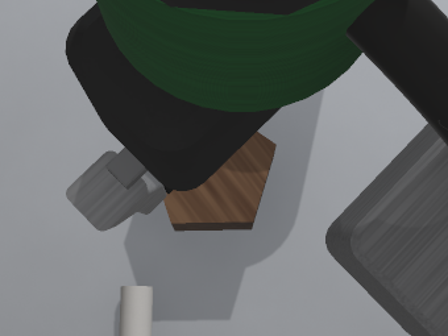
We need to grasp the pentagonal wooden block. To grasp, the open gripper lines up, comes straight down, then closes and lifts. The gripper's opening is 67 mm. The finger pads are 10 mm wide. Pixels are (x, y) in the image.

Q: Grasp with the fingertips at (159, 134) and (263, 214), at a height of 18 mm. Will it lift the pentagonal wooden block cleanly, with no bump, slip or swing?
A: Yes
